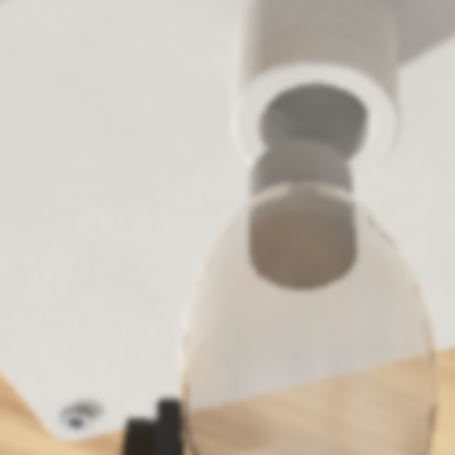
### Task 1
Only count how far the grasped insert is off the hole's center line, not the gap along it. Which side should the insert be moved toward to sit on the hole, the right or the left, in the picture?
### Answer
right
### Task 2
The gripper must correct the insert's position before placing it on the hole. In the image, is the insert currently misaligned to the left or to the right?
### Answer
To the left
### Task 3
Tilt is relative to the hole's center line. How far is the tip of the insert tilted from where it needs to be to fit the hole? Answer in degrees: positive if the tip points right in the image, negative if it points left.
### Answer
-1.8°
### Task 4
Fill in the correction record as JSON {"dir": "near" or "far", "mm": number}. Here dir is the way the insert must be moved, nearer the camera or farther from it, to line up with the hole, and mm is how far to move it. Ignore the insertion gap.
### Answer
{"dir": "far", "mm": 1.9}
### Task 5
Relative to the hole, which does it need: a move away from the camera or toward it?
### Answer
away
